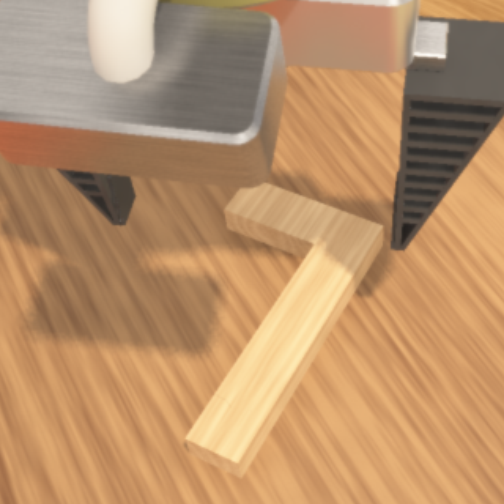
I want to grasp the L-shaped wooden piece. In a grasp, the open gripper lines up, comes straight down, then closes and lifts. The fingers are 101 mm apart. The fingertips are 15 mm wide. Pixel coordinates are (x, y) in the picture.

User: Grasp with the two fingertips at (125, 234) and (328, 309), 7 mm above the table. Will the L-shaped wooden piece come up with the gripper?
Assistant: No.
